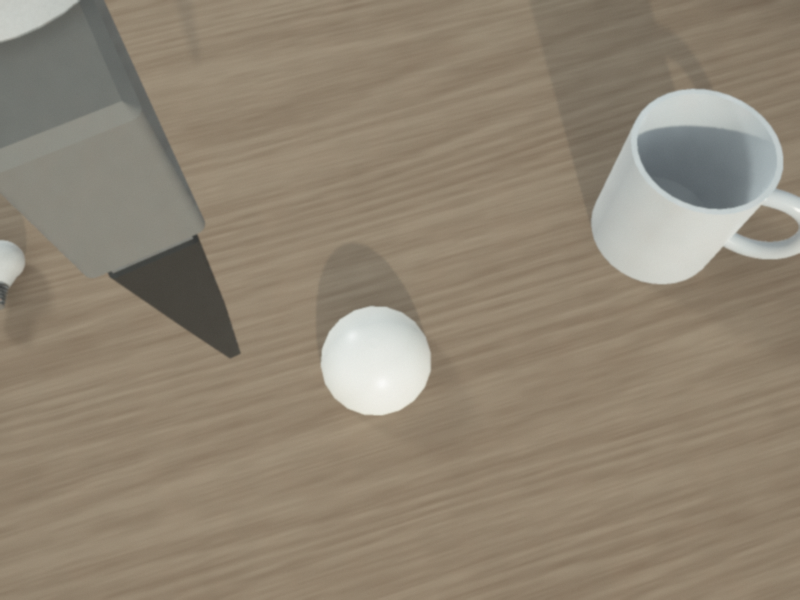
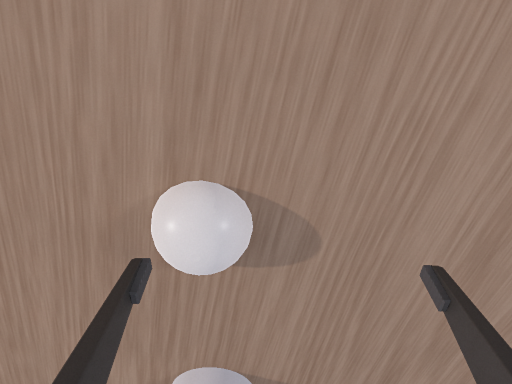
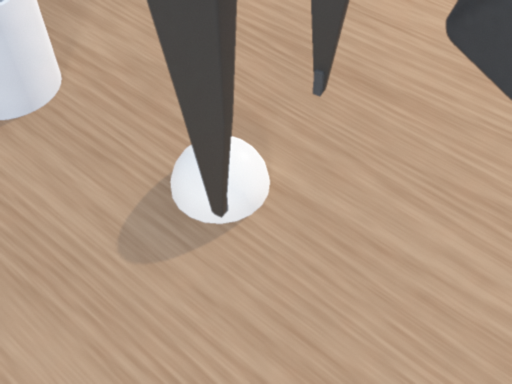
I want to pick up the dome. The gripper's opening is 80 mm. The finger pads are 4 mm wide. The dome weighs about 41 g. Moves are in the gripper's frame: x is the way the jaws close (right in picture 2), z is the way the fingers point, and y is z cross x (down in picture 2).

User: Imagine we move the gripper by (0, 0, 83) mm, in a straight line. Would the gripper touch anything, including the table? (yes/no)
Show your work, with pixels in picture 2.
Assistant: Path of the gripper's tip: (286, 266) to (275, 149)
Height above the table: 104 mm to 21 mm
Nothing is in the way.
Answer: no

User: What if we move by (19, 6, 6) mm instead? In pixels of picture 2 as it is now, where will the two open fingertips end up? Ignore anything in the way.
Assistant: (219, 264) and (468, 271)

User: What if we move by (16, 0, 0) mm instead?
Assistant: (205, 264) and (474, 270)

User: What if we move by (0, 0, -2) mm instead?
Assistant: (150, 266) and (422, 273)

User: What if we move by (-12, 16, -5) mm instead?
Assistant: (116, 310) and (374, 316)

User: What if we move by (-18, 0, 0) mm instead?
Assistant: (92, 261) and (361, 267)

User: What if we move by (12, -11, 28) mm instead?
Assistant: (202, 185) and (432, 191)

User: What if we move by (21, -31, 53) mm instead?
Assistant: (232, 106) and (443, 112)
